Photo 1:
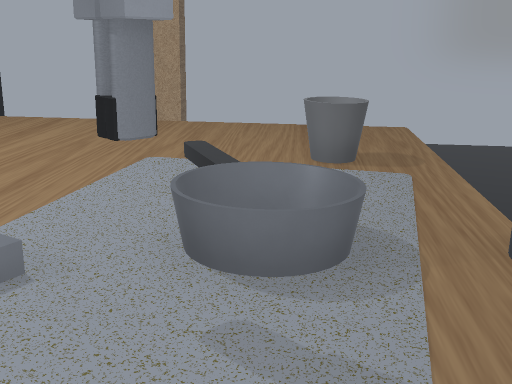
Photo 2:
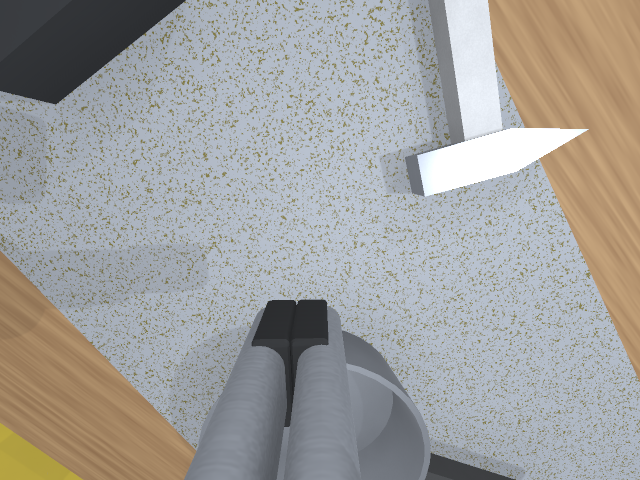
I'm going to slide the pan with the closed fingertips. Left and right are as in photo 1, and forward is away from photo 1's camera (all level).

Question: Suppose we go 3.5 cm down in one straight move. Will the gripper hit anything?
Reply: No.
